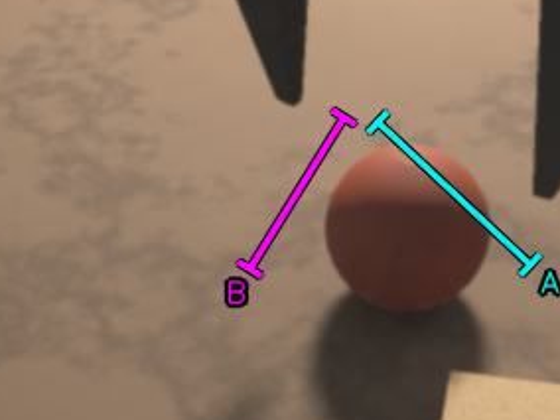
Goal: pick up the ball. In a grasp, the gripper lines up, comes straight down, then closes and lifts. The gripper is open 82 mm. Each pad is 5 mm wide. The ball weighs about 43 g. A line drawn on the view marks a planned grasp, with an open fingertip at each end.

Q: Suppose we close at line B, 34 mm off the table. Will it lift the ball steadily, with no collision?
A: No.
